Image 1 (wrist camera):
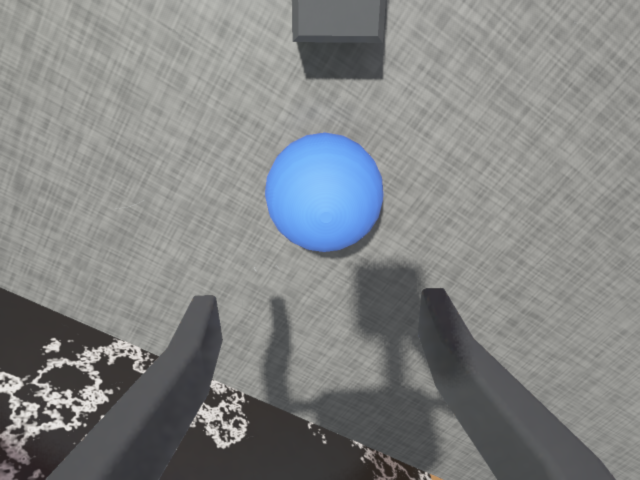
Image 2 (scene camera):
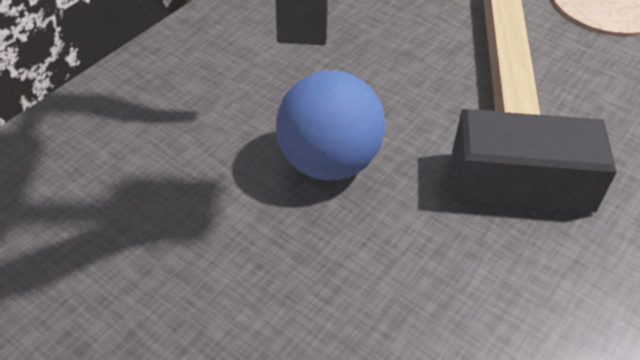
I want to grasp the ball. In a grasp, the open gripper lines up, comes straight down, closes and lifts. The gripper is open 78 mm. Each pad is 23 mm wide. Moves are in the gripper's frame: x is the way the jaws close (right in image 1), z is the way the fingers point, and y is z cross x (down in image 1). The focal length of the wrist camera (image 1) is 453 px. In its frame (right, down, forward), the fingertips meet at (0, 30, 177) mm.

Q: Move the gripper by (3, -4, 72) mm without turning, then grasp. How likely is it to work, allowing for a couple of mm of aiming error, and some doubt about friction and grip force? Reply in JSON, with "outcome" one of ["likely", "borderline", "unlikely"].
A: {"outcome": "unlikely"}
